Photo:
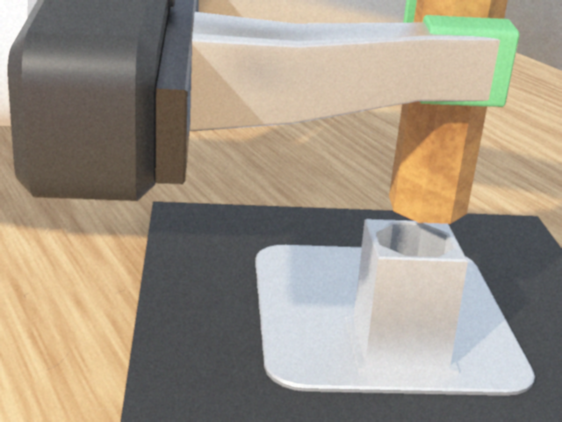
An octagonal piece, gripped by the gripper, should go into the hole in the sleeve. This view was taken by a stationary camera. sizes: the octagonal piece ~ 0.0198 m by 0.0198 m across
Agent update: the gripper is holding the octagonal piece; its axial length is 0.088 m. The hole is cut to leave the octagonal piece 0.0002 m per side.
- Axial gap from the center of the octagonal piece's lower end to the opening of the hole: 10.3 mm
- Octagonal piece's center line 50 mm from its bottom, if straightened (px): (454, 19)
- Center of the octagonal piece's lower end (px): (427, 204)
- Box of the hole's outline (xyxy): [376, 222, 453, 256]
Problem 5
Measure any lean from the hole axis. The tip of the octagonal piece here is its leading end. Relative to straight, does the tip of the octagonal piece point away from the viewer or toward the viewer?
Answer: away
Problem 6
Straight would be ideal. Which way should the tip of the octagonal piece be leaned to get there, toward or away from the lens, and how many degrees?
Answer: Toward the lens, 5°
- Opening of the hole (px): (414, 238)
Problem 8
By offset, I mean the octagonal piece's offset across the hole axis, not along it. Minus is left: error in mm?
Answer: 2.1 mm
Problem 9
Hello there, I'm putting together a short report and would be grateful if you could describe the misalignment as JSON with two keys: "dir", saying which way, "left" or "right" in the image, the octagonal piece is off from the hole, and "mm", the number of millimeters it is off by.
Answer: {"dir": "right", "mm": 2.1}
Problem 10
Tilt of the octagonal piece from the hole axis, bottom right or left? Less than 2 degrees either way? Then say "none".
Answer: none
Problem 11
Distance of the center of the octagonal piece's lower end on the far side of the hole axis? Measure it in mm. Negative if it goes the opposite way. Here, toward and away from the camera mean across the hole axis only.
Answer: 0.7
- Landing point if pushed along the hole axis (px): (422, 238)
